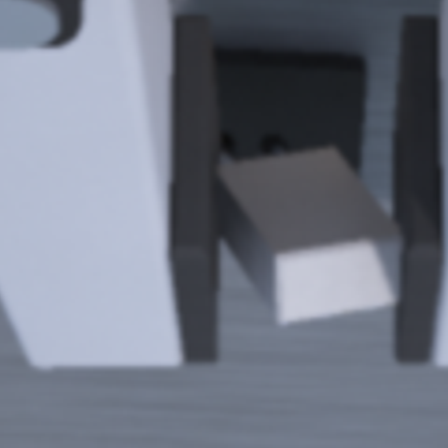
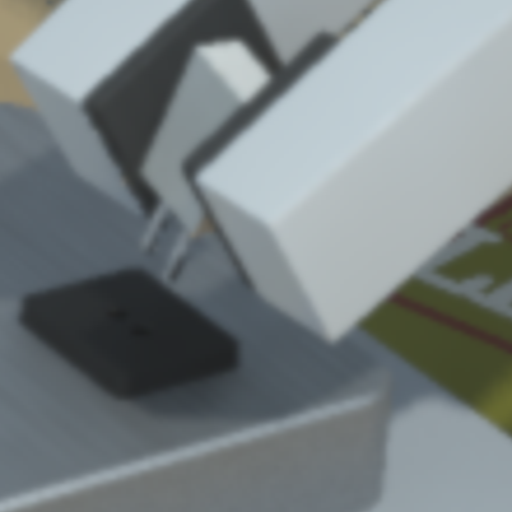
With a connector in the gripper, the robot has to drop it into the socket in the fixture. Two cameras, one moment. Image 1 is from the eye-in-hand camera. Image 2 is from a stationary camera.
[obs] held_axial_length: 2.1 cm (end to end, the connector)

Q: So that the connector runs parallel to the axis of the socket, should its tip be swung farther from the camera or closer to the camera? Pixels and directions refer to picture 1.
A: Closer
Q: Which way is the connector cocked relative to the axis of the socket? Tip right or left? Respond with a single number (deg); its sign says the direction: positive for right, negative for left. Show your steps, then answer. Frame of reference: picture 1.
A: Tip at (244, 148)
20 mm back along its center line: (339, 276)
If it were straight, that would be at (238, 326)
The difference has a component of 98.7 px right
At about 16.75 px/mm, that's 98.7 / 16.75 = 5.9 mm
Its back end leans asin(5.9 / 20) = 17° that way, so its tip points left
So: -17
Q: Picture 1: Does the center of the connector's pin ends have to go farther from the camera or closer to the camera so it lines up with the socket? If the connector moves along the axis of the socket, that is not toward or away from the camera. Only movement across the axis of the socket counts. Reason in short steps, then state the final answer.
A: Picture 1: tip at (244, 148), socket at (246, 146)
Picture 2: tip at (159, 261), socket at (129, 320)
Let g be the gap along the axis, d the offset away from picture 1's camera, and s the offset to the right in picture 1
s ≈ -0.1 mm
In picture 1 it looks 0.1 mm out along the axis: 0.52 g + 0.85 d = 0.1
In picture 2 it looks 5.1 mm out along the axis: 0.88 g - 0.28 d - 0.39 s = 5.1
Solving: g = 4.8 mm, d = -2.8 mm
So: Farther
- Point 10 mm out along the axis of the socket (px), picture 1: (244, 227)
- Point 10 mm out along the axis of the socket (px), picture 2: (135, 215)
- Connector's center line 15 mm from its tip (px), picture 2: (221, 125)
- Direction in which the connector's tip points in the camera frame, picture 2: [-0.37, 0.70, 0.61]
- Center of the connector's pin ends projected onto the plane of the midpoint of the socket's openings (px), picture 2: (156, 312)
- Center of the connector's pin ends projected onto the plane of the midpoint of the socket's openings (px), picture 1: (246, 110)
